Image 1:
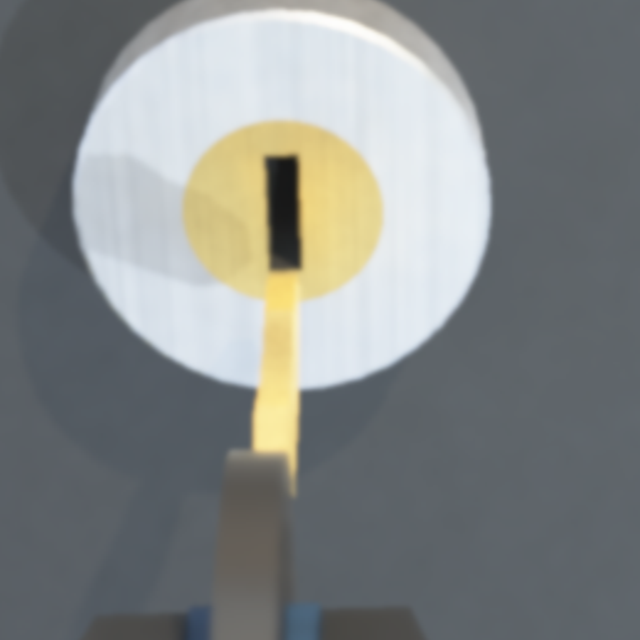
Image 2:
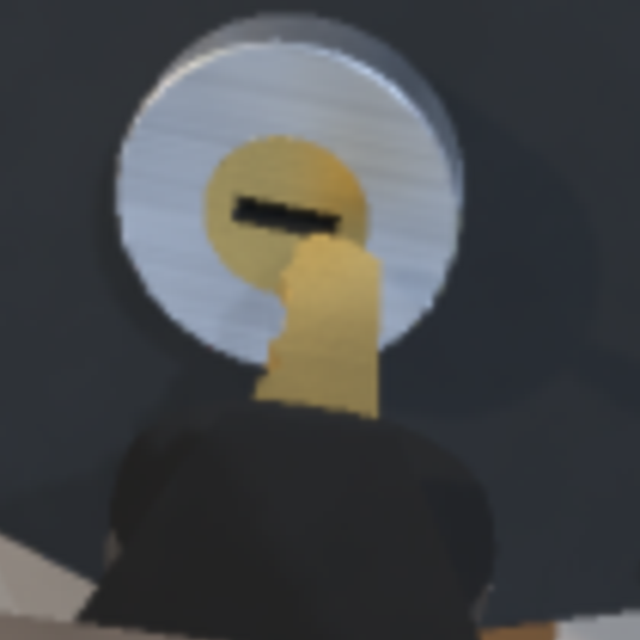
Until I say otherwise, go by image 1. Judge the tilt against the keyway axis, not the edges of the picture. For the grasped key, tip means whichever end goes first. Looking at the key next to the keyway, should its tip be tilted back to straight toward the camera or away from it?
Its tip should be tilted back away from the camera.
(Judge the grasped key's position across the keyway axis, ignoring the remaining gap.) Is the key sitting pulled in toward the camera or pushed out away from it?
Pushed out away from the camera, 4.3 mm.
